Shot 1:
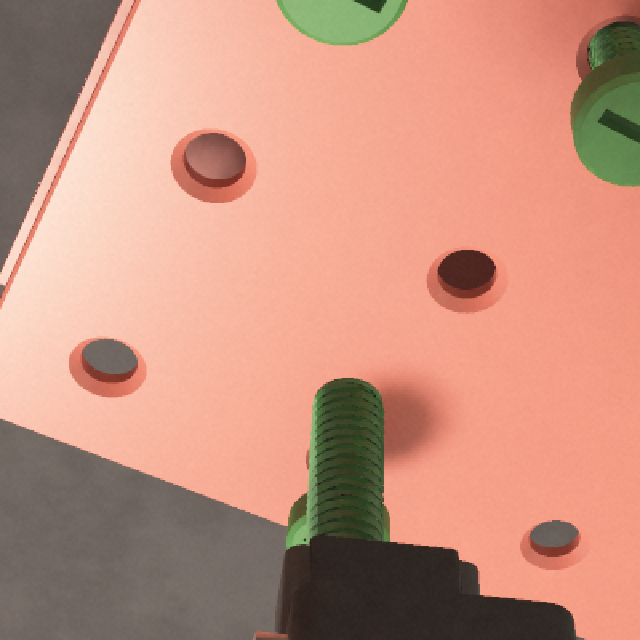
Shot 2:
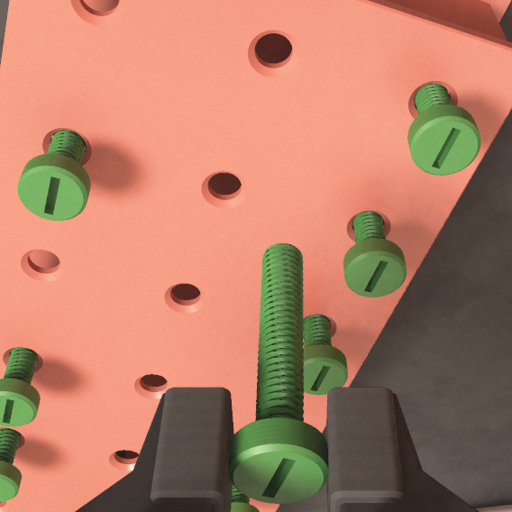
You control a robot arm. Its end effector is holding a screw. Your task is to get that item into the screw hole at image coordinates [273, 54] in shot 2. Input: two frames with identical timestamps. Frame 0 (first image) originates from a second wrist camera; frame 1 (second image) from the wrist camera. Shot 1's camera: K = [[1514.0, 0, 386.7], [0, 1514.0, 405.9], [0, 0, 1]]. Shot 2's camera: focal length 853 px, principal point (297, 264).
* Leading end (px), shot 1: (348, 402)
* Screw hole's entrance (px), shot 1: (213, 166)
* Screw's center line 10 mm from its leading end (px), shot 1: (345, 488)
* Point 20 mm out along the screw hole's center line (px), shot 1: (192, 283)
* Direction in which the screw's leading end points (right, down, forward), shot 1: [0.00, -0.67, 0.75]
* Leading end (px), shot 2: (282, 257)
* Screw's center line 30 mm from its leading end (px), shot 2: (279, 423)
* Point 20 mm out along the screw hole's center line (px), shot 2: (274, 117)
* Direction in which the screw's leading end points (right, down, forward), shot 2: [0.00, -0.67, 0.75]
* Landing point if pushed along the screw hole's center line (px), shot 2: (279, 129)
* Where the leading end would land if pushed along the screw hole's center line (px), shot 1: (358, 179)
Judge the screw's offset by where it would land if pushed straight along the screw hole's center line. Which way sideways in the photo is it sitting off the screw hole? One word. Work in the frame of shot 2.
right
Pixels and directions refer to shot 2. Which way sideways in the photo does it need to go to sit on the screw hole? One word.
left
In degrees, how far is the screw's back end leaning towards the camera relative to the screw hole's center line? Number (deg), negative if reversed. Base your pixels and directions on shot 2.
-1
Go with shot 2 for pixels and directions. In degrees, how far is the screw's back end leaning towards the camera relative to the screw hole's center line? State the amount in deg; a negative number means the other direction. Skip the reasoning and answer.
-1
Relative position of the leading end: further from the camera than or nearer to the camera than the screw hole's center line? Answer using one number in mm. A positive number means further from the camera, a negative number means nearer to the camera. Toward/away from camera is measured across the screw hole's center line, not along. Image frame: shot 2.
+14
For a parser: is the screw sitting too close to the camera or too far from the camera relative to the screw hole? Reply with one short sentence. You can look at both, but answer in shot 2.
It is too far from the camera.
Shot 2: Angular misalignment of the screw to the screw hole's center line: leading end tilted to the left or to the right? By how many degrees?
Right, 2 degrees
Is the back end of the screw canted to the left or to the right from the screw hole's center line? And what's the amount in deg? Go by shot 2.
Left, 2 degrees
